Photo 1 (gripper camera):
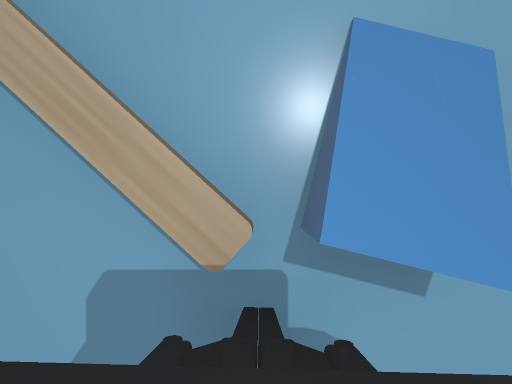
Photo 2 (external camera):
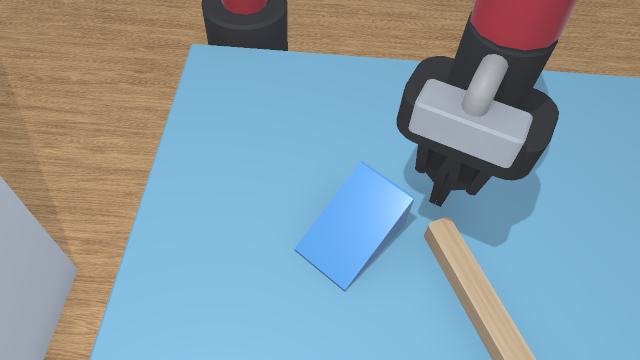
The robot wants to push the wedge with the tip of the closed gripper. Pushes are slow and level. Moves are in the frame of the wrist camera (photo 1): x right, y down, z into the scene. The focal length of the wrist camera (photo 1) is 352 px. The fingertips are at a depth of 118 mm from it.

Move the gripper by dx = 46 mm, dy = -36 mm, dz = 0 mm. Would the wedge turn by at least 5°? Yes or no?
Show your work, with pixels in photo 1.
The push goes from (258, 336) to (394, 230).
In photo 1, it goes mostly right.
The center of mass is at (402, 167). Projected to the push's height, it's at (392, 169).
The push's line passes below the center of mass.
Pushing right, below the center of mass, turns it counterclockwise.
Answer: Yes
